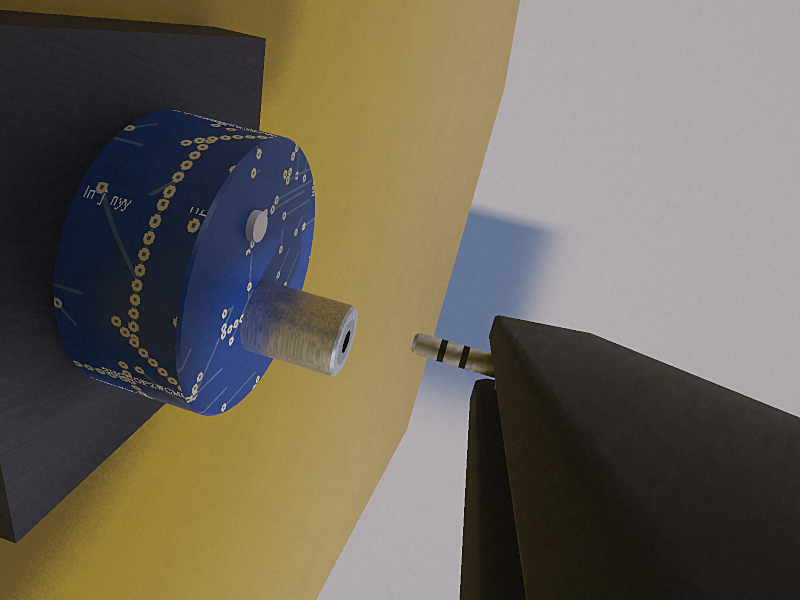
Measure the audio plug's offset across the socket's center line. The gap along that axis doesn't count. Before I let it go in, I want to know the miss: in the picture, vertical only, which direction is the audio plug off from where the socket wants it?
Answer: Up
